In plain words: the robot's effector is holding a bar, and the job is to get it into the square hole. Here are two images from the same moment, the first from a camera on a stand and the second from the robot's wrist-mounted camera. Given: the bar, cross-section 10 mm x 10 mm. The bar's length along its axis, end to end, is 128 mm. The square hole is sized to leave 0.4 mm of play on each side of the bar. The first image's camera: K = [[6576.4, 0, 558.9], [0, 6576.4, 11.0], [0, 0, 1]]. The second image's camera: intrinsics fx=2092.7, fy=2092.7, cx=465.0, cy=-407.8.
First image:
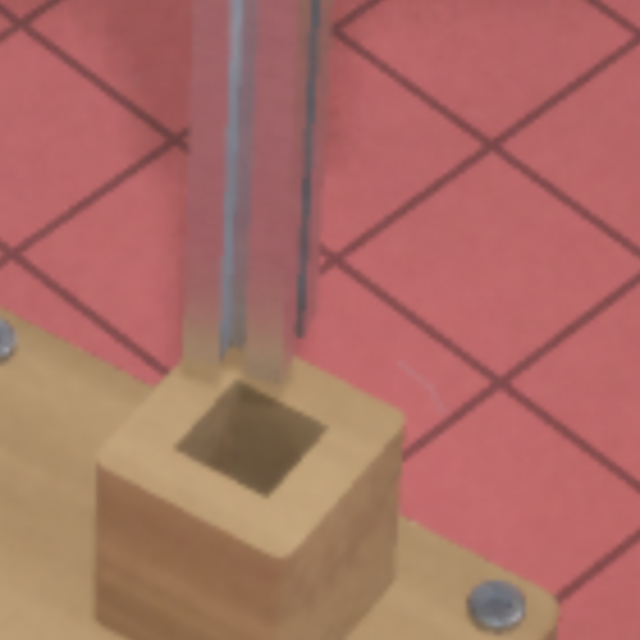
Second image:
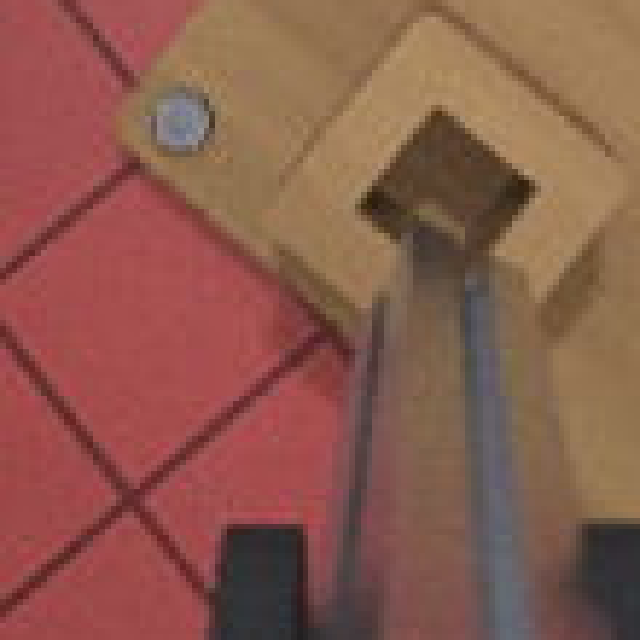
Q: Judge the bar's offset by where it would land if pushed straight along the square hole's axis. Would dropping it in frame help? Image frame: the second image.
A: No
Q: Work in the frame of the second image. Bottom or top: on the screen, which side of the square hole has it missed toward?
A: bottom
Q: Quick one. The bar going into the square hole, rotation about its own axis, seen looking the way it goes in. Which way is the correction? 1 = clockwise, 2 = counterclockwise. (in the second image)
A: 1
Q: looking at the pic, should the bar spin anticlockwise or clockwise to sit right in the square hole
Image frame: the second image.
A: clockwise
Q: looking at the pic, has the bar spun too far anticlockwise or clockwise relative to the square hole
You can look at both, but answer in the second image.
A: anticlockwise
